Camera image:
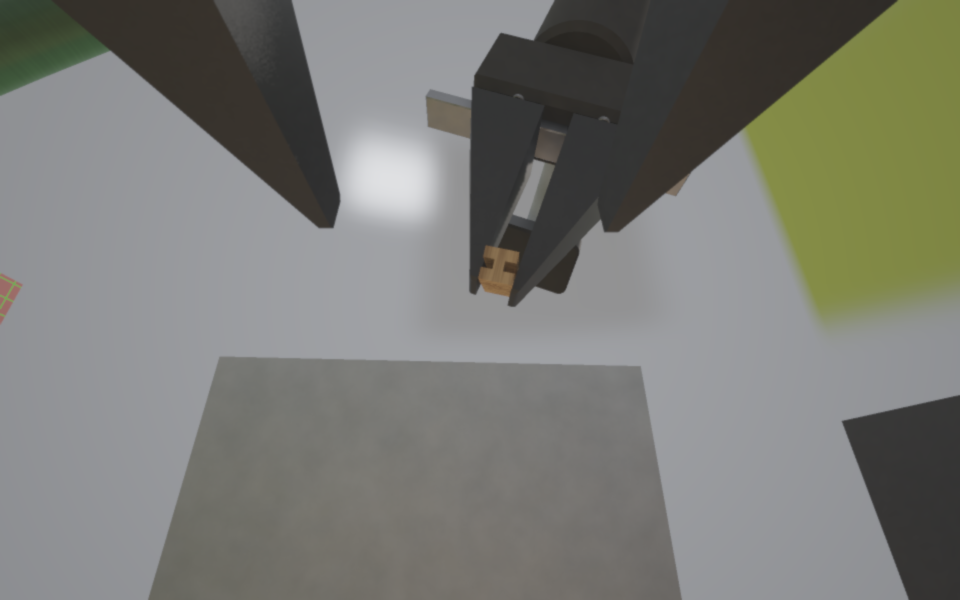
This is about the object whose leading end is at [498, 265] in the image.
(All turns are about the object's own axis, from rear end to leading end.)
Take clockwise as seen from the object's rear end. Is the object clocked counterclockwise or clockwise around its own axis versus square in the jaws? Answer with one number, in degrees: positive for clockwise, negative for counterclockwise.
6
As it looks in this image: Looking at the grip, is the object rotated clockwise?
no
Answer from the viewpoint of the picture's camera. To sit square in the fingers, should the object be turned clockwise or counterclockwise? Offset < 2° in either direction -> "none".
clockwise
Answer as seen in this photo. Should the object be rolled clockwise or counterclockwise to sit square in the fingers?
clockwise
